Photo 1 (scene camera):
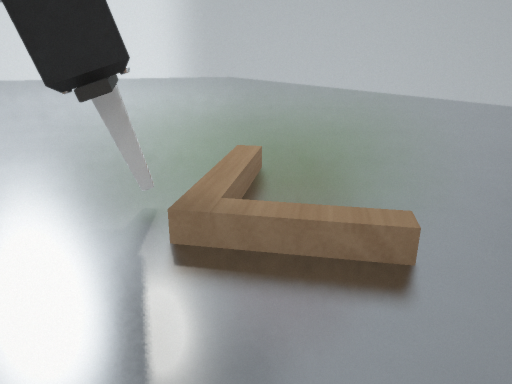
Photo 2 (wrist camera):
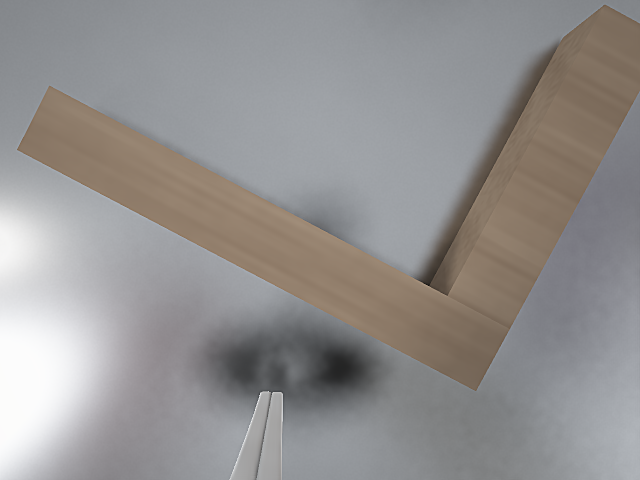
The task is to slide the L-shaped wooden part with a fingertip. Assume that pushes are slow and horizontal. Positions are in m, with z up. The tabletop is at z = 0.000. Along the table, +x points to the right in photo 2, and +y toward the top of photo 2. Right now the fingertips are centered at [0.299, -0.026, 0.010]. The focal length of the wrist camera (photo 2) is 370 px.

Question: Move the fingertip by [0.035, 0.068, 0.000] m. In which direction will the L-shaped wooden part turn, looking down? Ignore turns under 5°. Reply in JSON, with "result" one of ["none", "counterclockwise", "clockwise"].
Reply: {"result": "none"}
